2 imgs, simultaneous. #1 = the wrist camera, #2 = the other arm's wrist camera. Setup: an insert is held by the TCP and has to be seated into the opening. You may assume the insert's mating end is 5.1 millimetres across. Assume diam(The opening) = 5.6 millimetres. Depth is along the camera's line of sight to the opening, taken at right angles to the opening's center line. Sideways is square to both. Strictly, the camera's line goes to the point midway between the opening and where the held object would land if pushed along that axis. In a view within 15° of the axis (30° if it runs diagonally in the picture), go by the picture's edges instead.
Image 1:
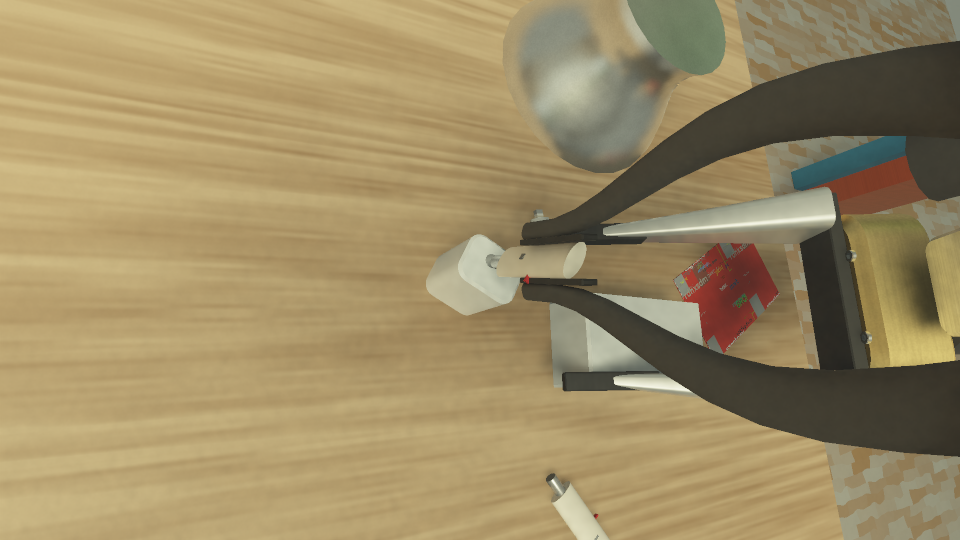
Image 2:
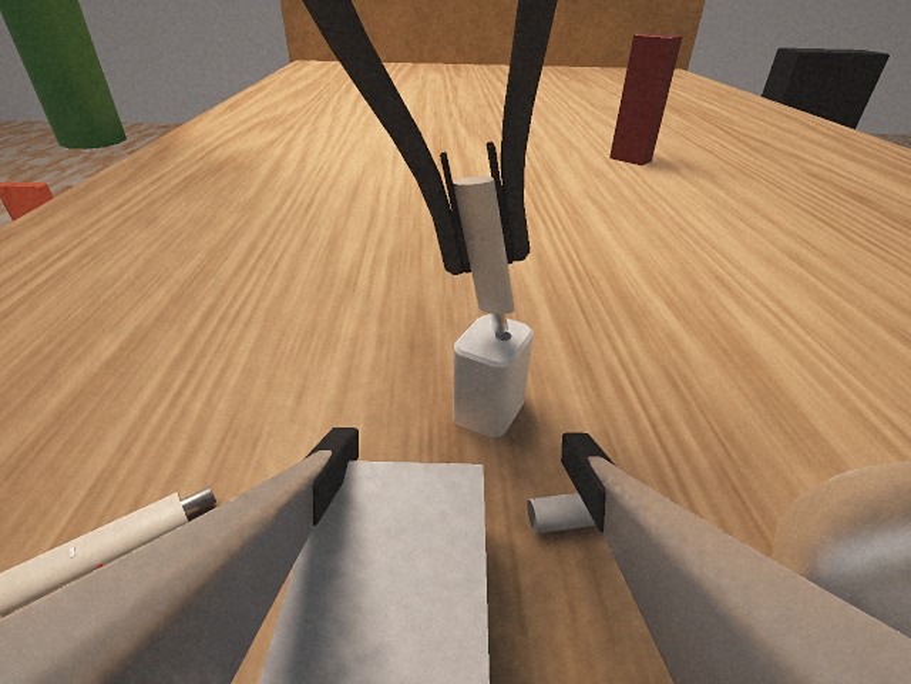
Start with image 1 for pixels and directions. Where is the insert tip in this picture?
(496, 262)
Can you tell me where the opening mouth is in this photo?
(491, 260)
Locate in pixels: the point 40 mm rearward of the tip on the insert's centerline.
(555, 260)
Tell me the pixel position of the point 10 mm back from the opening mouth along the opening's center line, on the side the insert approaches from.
(505, 254)
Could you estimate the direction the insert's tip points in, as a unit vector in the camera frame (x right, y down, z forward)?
[-0.44, 0.00, 0.90]
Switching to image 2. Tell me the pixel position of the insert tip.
(500, 329)
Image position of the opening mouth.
(503, 335)
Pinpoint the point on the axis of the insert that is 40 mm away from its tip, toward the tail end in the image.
(479, 214)
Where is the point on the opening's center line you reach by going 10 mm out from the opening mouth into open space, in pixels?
(505, 310)
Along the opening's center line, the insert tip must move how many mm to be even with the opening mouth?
2.6 mm
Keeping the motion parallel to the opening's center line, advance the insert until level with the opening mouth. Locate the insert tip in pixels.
(500, 336)
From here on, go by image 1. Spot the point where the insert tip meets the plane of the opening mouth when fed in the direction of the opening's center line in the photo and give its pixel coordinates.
(492, 263)
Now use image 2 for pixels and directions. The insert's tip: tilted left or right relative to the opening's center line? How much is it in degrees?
Right, 13 deg
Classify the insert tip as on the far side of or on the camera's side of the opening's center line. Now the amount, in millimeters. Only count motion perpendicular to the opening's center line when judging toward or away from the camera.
Camera's side, 0.4 mm
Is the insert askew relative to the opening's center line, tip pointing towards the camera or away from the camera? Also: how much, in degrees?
0 deg
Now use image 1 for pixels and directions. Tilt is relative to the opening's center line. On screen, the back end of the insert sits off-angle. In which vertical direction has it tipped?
Down
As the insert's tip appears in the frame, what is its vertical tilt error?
Tip tilted up
